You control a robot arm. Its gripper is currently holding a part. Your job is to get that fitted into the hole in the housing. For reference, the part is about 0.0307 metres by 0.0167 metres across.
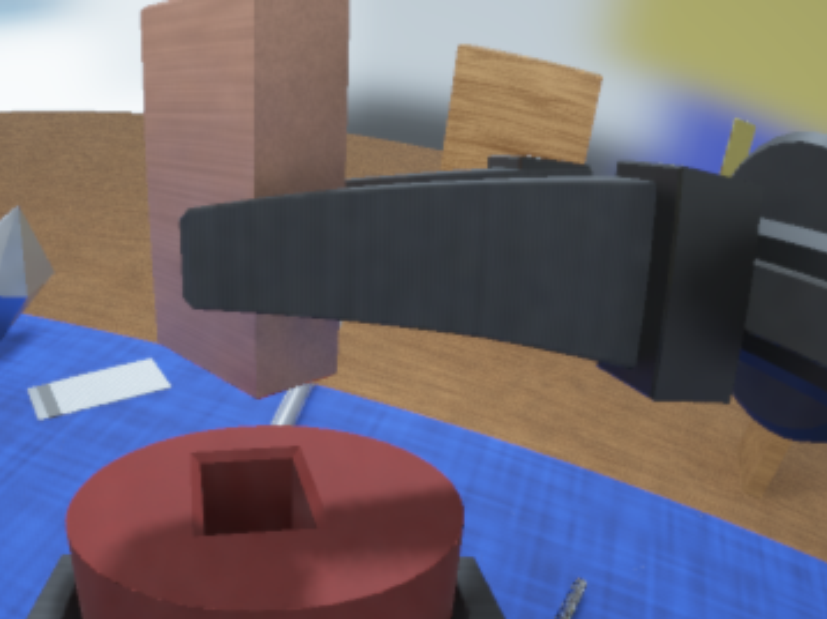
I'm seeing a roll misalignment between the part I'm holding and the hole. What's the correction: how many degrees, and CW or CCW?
31° CW
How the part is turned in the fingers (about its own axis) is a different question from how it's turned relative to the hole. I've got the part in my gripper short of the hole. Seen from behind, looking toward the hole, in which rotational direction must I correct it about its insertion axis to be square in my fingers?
Clockwise
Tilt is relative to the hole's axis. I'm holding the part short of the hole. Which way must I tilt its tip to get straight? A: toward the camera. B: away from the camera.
A
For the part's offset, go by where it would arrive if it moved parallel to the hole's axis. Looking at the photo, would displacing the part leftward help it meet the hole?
No
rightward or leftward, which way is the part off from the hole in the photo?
leftward
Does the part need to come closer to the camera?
No.
